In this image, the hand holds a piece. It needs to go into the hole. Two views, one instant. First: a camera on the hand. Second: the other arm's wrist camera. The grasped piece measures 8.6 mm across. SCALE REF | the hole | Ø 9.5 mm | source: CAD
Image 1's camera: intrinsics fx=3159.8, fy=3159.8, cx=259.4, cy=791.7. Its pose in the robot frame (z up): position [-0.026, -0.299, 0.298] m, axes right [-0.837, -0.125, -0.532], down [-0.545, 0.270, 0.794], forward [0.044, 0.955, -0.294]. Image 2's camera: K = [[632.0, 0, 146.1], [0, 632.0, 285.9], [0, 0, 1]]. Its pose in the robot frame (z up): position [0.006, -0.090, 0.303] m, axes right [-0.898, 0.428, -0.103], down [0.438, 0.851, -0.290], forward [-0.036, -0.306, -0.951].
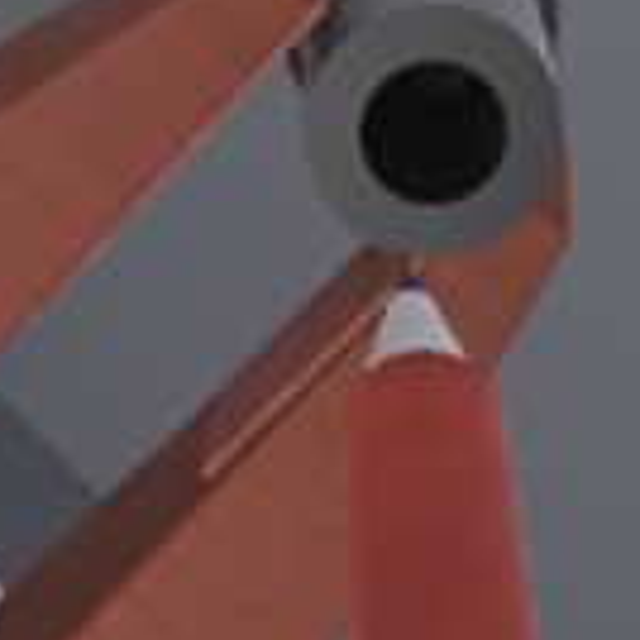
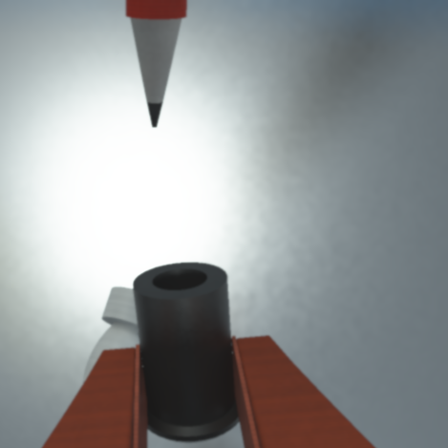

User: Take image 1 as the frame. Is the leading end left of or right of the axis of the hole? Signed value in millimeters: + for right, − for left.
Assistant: -2.4
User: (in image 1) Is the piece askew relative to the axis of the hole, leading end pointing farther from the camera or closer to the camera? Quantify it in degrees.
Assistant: 9° closer
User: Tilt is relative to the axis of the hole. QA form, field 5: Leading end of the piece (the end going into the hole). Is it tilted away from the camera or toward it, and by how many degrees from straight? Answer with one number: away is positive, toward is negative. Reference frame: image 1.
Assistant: -9°
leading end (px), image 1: (407, 277)
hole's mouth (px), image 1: (433, 133)
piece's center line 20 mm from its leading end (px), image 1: (426, 466)
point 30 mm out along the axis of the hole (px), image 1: (453, 298)
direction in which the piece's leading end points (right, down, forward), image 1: [-0.01, -0.61, 0.79]
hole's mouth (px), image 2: (179, 279)
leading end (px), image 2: (154, 127)
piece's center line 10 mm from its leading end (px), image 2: (155, 58)
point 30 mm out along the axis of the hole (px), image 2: (162, 98)
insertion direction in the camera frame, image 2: [0.11, 0.91, 0.39]
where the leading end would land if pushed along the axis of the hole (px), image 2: (170, 284)
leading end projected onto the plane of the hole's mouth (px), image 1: (395, 136)
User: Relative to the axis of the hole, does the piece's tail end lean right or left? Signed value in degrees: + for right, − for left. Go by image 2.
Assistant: 7
